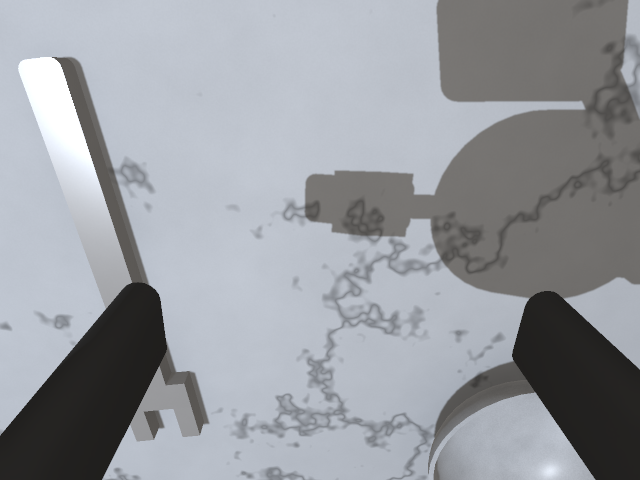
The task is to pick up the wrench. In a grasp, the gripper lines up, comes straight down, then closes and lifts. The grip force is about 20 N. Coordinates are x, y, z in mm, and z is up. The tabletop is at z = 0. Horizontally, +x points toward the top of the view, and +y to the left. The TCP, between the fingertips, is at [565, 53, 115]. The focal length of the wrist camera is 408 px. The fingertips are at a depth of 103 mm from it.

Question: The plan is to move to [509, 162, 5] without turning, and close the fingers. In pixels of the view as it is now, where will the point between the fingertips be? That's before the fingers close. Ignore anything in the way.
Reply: [126, 296]

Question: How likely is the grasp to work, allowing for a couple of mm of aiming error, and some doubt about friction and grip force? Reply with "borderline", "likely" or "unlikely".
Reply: unlikely
